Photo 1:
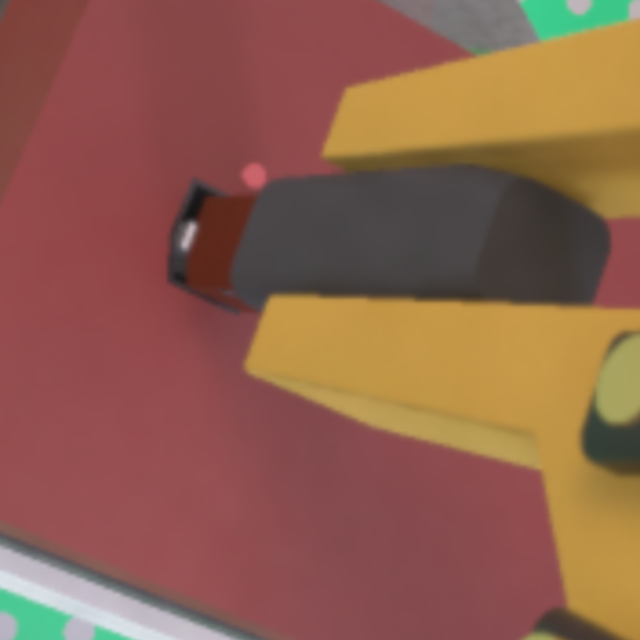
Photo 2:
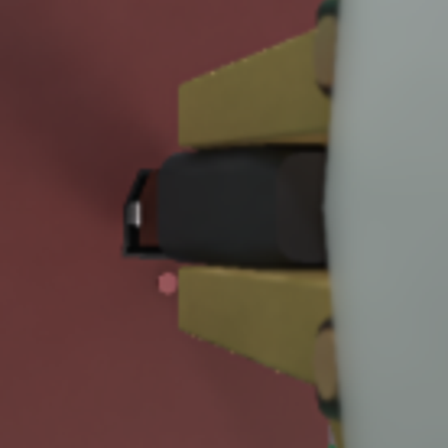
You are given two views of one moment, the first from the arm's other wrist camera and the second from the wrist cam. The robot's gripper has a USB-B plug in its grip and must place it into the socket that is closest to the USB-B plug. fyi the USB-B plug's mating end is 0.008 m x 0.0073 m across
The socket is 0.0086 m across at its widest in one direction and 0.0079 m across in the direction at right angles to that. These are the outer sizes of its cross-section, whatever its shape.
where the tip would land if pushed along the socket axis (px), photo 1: [219, 259]
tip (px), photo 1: [230, 258]
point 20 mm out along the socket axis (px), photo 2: [247, 218]
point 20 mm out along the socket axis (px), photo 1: [325, 236]
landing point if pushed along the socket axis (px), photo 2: [169, 206]
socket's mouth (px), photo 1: [223, 250]
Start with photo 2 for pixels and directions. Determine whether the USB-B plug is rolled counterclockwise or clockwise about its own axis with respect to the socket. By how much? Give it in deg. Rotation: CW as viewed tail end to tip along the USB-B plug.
counterclockwise, 2°
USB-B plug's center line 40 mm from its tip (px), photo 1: [513, 258]
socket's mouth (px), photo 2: [169, 215]
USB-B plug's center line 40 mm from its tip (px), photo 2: [316, 207]
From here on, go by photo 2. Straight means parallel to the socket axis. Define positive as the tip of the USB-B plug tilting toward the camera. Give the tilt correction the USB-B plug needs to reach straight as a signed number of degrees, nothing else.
5
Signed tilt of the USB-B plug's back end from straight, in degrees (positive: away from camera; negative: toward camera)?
-5°
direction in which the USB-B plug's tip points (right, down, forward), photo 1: [-0.51, 0.00, 0.86]
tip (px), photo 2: [177, 207]
